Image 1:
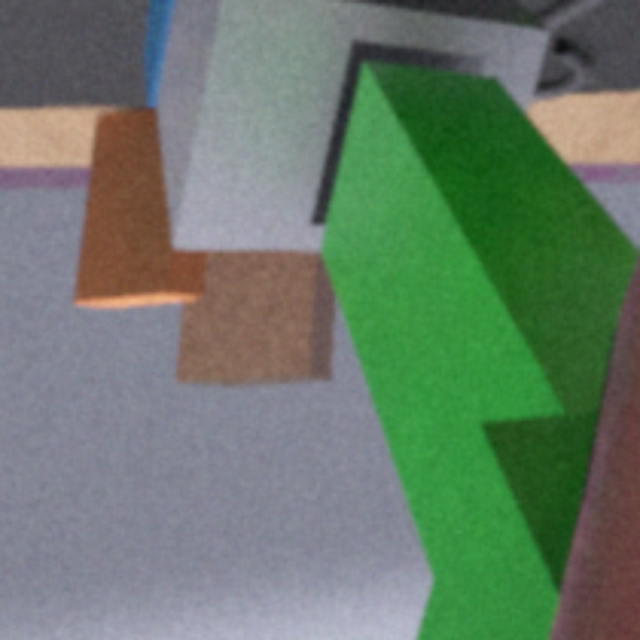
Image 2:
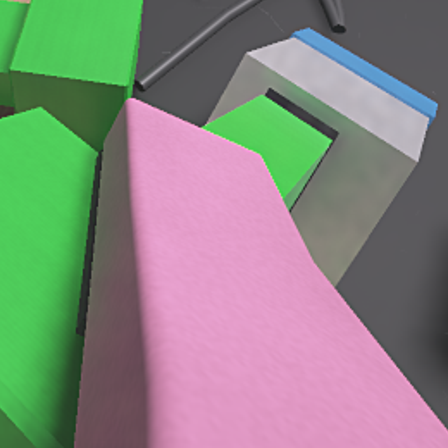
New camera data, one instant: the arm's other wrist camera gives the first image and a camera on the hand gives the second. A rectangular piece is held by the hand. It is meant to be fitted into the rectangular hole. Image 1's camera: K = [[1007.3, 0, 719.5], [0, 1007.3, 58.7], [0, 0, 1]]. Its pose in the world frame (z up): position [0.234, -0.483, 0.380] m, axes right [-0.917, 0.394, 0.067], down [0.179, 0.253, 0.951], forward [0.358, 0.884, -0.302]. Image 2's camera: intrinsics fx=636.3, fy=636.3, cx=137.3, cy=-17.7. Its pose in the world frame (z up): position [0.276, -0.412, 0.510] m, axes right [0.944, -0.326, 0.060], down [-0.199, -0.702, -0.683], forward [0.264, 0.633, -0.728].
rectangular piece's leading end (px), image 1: [409, 161]
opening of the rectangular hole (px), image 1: [398, 139]
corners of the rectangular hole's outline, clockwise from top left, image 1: [352, 39], [484, 56], [439, 228], [309, 225]
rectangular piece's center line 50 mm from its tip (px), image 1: [500, 326]
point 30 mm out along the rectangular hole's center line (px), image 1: [442, 220]
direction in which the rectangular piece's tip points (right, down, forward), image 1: [-0.49, -0.37, 0.79]
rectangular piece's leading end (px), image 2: [266, 166]
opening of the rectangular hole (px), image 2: [274, 158]
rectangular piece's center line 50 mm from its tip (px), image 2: [204, 224]
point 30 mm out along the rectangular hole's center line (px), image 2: [244, 186]
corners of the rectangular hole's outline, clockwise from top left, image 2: [269, 87], [339, 132], [279, 229], [214, 181]
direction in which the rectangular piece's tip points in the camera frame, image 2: [0.46, 0.00, 0.89]
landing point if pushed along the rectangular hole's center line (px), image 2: [275, 158]
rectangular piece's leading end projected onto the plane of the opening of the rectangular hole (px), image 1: [396, 139]
